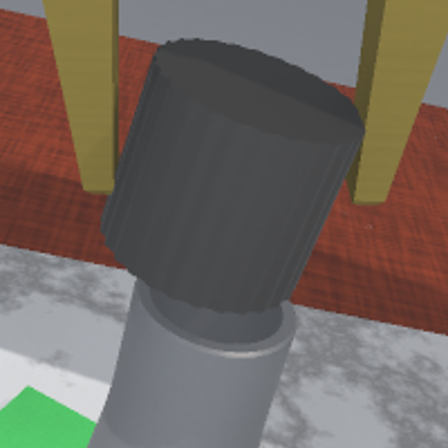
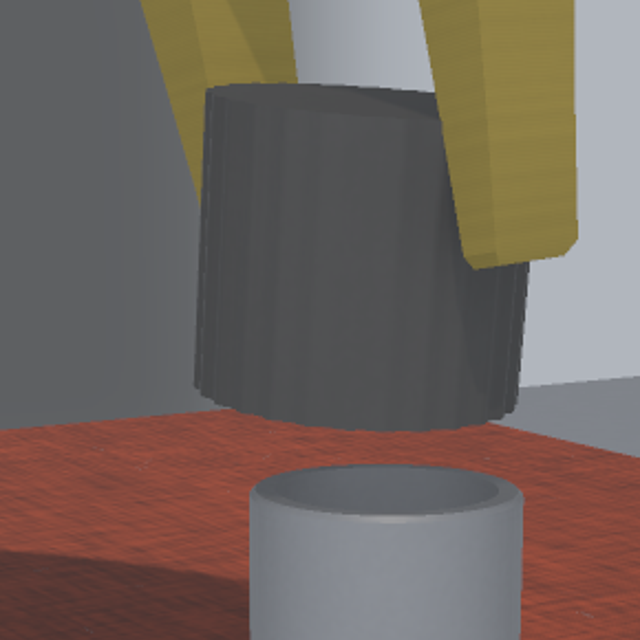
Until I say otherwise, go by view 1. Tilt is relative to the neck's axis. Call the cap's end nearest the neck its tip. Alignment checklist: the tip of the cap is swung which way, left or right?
left
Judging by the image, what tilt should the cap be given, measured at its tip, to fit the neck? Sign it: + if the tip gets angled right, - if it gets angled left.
6°
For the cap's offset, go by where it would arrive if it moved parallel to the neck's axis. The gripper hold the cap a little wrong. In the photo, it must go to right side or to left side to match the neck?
Right side
